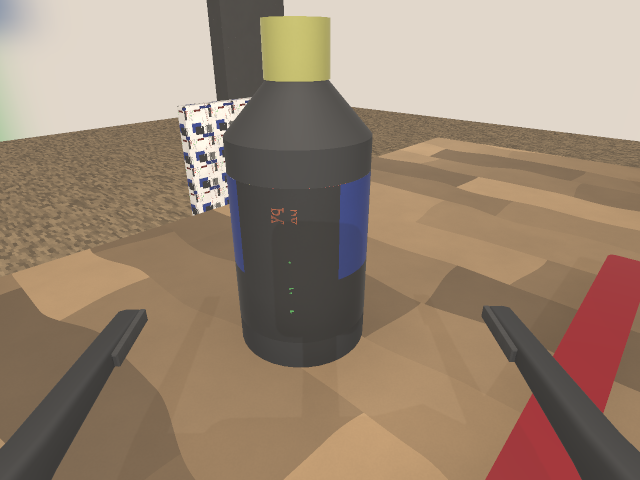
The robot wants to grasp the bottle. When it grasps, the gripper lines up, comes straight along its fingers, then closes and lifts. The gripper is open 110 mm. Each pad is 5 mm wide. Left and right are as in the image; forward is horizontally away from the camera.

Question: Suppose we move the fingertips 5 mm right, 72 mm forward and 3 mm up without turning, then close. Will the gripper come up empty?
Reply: No.

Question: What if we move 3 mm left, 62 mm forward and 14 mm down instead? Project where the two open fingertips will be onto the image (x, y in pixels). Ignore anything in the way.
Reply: (195, 260) and (425, 258)

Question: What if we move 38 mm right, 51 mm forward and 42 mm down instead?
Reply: (281, 322) and (507, 319)

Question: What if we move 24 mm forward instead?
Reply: (170, 276) and (460, 274)

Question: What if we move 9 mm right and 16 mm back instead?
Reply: (156, 346) and (530, 342)

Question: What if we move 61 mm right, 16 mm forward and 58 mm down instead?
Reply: (331, 404) and (589, 400)

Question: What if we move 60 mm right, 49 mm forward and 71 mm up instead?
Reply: (328, 71) and (630, 70)
